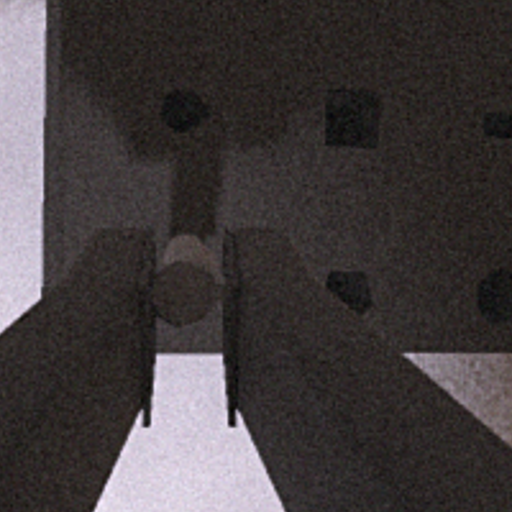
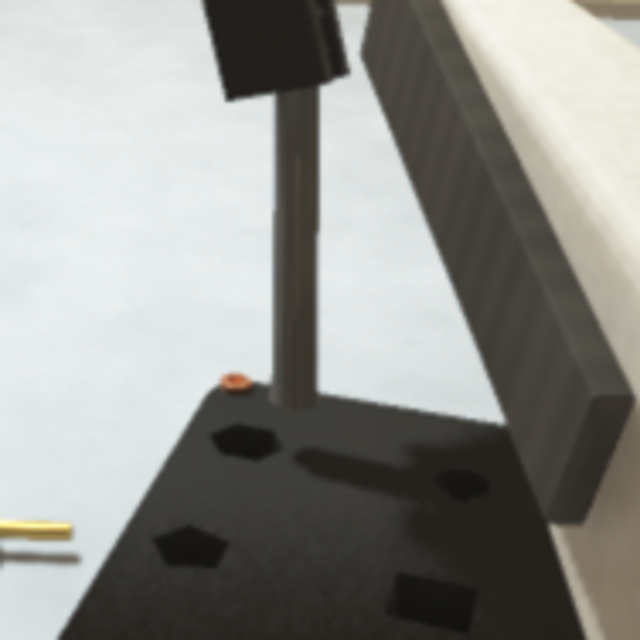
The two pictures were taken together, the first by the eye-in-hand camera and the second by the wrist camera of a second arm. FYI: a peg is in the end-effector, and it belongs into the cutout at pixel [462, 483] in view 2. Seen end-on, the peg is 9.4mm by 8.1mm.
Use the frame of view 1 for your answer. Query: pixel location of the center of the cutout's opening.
[183, 110]

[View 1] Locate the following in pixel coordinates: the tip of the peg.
[186, 254]

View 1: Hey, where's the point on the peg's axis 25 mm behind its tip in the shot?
[185, 264]

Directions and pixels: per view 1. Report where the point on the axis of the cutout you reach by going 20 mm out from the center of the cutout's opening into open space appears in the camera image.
[204, 99]

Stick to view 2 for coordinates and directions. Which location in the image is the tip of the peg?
[294, 402]

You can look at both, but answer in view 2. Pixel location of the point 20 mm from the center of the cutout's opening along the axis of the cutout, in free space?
[465, 376]

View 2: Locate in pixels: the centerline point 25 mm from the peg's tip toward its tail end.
[295, 265]

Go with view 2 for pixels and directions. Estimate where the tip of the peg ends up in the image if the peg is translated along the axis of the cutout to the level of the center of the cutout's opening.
[294, 449]

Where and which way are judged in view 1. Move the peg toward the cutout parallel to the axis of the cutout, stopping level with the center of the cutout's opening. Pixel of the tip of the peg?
[177, 253]

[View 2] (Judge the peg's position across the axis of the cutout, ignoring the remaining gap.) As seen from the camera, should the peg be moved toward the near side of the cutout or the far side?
near

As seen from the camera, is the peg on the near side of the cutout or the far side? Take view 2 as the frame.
far

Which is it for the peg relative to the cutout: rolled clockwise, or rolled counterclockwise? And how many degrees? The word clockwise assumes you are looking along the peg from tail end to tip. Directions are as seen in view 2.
2 deg counterclockwise

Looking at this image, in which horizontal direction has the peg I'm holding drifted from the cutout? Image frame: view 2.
To the left.

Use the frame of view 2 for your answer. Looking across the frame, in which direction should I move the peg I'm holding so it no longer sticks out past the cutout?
To the right.

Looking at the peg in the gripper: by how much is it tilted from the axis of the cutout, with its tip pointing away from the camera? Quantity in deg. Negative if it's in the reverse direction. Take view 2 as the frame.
-12

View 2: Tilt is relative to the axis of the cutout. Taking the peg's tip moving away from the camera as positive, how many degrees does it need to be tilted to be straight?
12°
